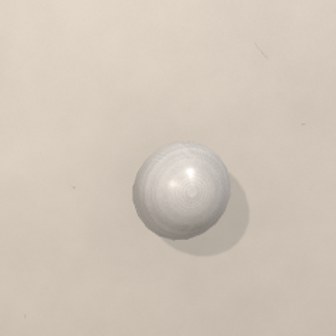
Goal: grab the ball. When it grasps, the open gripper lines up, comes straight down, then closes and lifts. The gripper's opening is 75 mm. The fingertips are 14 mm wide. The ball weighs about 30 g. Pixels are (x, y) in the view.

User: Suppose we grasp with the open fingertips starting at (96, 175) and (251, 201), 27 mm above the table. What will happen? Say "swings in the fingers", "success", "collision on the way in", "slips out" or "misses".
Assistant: success
